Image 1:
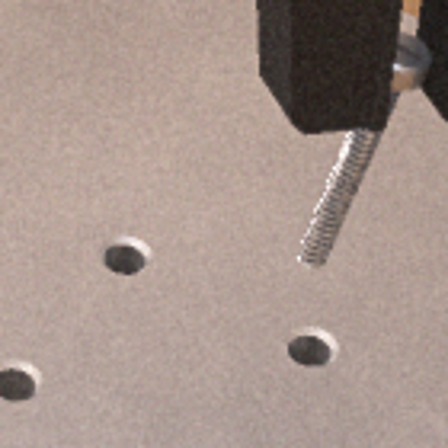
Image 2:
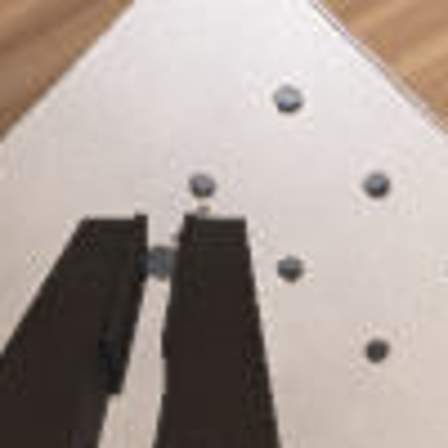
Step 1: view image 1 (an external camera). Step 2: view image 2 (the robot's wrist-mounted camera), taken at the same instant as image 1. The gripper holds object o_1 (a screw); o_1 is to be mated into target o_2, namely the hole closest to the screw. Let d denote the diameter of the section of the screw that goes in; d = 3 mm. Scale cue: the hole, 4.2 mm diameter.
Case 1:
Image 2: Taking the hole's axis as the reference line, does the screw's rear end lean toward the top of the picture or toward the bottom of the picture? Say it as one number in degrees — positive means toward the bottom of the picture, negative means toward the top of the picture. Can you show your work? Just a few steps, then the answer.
Leading end at [205, 213]
20 mm back along its center line: [171, 253]
If it were straight, that would be at [193, 250]
The difference has a component of 3.6 px toward the bottom of the picture
At about 6.69 px/mm, that's 3.6 / 6.69 = 0.5 mm
Its rear end leans asin(0.5 / 20) = 1° that way, so its leading end points toward the top of the picture
=> +1
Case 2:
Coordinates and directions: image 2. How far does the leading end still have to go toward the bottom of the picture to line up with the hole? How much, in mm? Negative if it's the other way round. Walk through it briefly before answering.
Leading end at [205, 213], hole at [201, 188]
Gap along the axis ≈ 10.2 mm
Pushed straight in, it lands at [210, 197]
Its miss has a component of 9.8 px toward the bottom of the picture
Scale that way ≈ 5.83 px/mm
Offset = 9.8 / 5.83 = 1.7 mm
=> -1.7
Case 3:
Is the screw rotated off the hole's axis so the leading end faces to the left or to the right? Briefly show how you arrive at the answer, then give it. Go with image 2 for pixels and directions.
Leading end at [205, 213]
20 mm back along its center line: [171, 253]
If it were straight, that would be at [193, 250]
The difference has a component of 21.7 px to the left
At about 6.97 px/mm, that's 21.7 / 6.97 = 3.1 mm
Its rear end leans asin(3.1 / 20) = 9° that way, so its leading end points to the right
=> right
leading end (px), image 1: [310, 259]
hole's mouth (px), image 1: [310, 346]
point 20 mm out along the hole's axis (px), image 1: [351, 193]
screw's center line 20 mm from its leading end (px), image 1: [383, 91]
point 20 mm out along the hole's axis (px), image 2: [189, 219]
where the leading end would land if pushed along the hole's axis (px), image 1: [291, 335]
